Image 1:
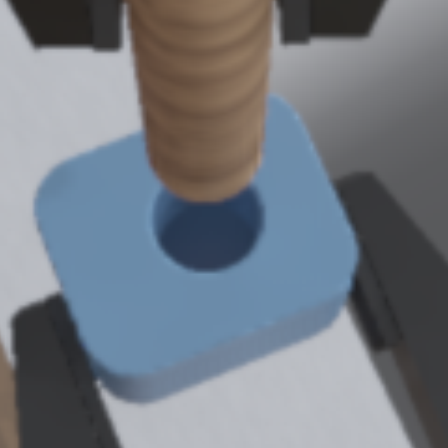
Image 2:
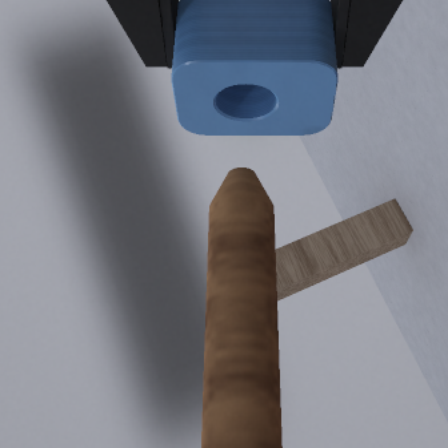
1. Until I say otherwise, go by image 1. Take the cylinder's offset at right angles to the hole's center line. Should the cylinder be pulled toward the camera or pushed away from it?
pulled
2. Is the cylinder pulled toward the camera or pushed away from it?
pushed
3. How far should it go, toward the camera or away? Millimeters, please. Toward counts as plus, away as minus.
+2.0 mm
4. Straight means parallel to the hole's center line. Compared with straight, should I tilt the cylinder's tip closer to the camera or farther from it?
Closer to the camera.
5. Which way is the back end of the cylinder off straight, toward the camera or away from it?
Toward the camera, by 2°.
